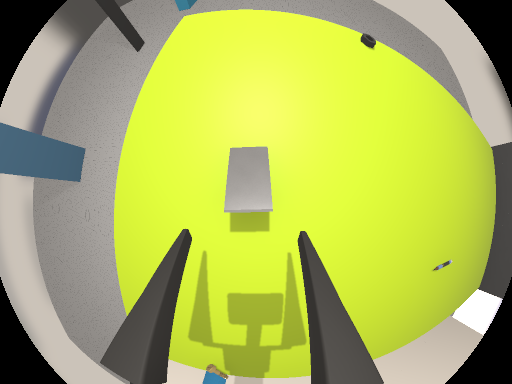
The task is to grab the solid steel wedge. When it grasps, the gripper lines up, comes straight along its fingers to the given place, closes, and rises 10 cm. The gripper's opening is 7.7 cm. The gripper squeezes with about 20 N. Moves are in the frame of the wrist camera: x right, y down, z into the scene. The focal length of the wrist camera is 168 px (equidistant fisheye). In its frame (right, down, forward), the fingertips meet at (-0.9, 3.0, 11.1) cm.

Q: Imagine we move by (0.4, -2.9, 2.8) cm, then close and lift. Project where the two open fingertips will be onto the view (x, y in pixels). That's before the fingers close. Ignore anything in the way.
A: (206, 192) and (296, 193)

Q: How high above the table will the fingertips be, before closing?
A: 1.9 cm

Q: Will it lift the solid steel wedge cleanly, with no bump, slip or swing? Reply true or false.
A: true

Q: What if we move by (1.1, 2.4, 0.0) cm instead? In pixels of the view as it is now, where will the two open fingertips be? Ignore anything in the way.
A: (206, 264) and (311, 265)
